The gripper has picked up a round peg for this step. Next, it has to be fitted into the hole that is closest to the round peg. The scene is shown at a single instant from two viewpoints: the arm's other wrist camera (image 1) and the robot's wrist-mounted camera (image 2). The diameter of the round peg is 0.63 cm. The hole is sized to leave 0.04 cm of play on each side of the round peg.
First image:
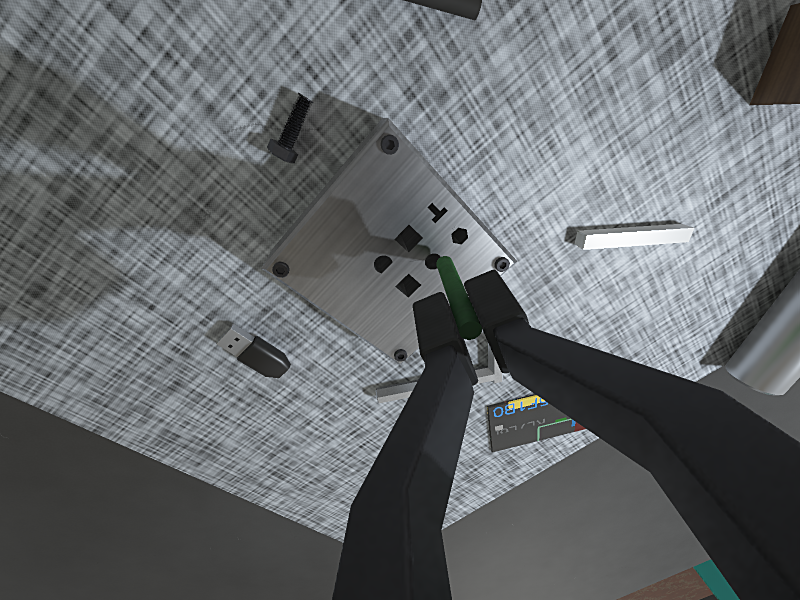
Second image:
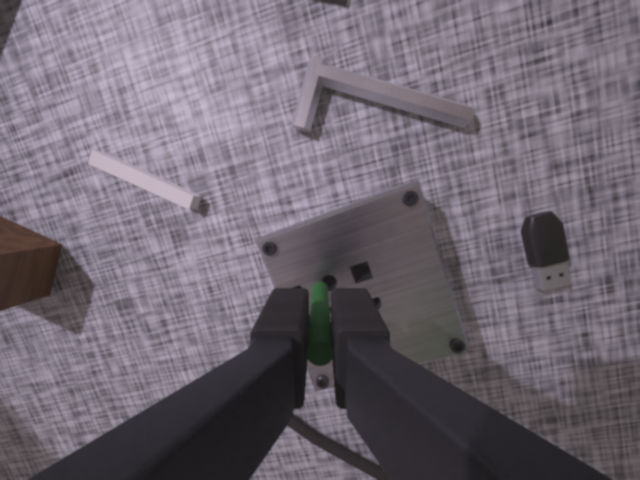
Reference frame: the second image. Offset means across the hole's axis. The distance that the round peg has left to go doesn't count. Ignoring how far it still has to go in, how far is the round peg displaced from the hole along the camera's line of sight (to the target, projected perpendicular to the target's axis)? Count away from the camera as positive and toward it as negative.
+1 mm

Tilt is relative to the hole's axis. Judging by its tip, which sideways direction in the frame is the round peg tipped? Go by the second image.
Left

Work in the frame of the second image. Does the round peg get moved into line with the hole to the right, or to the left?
right
